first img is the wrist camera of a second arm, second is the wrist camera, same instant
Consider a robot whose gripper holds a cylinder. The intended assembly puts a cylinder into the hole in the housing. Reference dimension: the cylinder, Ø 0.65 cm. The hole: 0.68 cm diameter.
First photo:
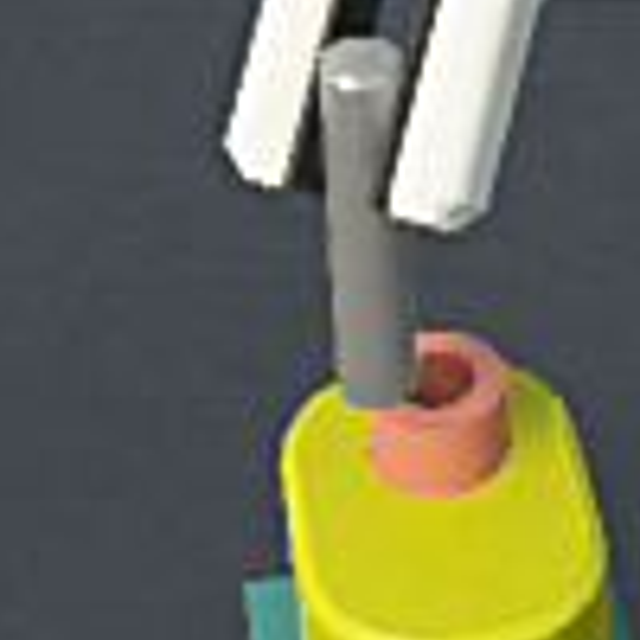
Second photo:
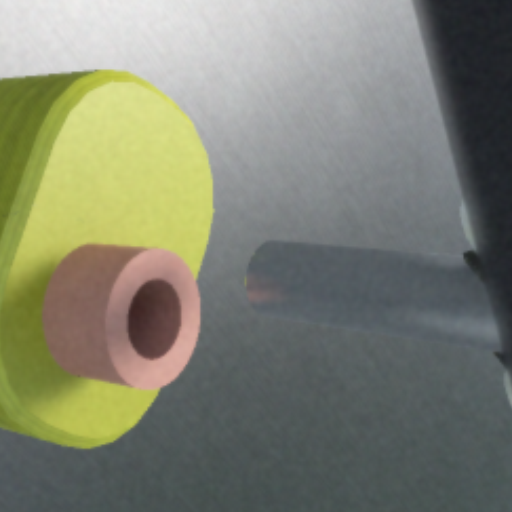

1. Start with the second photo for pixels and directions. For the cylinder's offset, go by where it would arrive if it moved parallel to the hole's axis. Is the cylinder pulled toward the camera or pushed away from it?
pushed

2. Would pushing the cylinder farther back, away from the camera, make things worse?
Yes

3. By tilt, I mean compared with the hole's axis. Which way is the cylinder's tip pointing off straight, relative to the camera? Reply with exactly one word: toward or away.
away

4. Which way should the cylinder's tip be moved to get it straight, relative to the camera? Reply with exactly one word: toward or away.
toward

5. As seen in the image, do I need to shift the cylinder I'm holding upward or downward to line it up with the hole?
downward

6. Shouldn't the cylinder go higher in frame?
No
